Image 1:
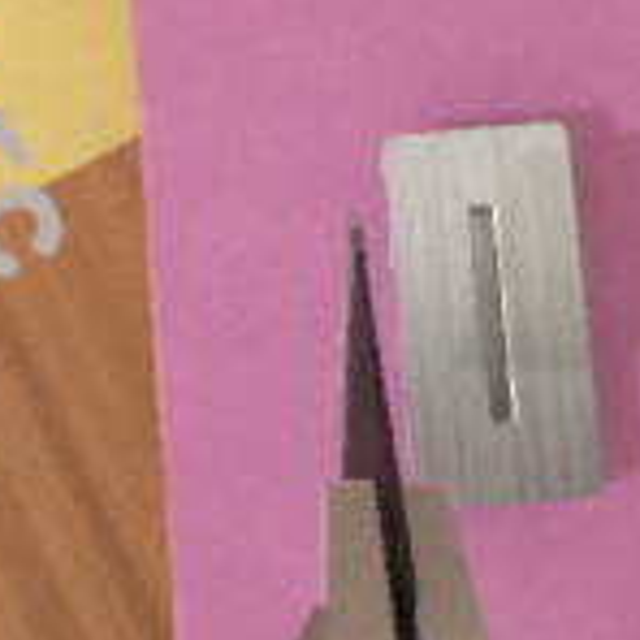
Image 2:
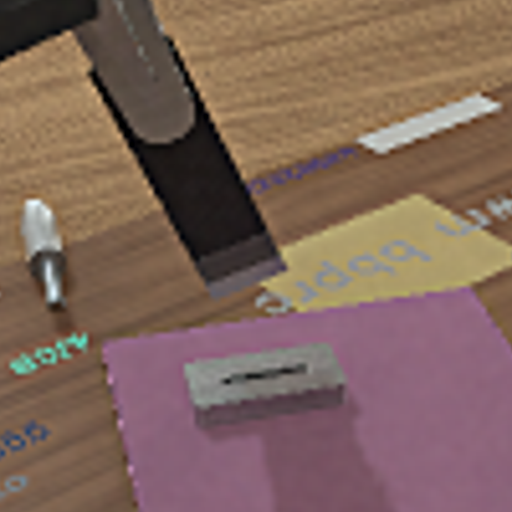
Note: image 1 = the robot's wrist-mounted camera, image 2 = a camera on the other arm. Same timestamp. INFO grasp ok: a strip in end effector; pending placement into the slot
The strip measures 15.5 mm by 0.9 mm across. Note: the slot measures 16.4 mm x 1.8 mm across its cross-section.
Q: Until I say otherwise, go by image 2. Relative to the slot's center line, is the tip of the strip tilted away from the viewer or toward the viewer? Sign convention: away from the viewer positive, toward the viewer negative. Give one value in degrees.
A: 5

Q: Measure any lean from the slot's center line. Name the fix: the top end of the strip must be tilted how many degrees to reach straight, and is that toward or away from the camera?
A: 5 degrees away from the camera

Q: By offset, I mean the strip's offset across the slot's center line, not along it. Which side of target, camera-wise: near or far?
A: Far.

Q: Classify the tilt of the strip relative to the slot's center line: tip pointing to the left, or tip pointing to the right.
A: right

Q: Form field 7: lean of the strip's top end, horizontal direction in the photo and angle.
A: Left, 21°

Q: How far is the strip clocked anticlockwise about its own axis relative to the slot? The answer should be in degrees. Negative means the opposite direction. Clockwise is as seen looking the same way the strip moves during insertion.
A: -7

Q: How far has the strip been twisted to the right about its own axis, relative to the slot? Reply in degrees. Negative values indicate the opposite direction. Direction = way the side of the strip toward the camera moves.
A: -7

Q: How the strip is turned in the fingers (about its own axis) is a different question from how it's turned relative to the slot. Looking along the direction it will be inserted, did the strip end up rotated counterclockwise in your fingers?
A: No

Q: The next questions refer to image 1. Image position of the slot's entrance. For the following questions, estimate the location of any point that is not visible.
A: (491,314)

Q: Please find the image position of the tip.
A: (347,317)

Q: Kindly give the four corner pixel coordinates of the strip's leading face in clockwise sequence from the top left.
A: (346,210), (359,211), (348,421), (335,421)

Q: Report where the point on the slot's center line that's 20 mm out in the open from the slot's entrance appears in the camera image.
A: (515,302)

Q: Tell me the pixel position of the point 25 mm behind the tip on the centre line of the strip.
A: (364,466)

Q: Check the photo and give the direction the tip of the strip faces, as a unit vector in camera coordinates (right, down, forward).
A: [0.00, -0.24, 0.97]

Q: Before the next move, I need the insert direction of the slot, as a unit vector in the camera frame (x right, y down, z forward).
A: [0.04, 0.13, 0.99]

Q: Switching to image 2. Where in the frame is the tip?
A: (250,284)

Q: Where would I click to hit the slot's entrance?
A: (264,373)

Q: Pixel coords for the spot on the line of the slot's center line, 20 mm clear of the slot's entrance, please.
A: (261,284)

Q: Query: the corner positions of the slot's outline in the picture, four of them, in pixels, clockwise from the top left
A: (221,377), (305,364), (307,369), (223,382)

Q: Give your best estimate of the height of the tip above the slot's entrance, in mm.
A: 13.2 mm

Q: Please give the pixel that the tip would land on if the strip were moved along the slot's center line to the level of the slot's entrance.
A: (253,341)

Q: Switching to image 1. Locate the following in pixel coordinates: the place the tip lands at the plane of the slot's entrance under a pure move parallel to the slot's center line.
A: (348,323)
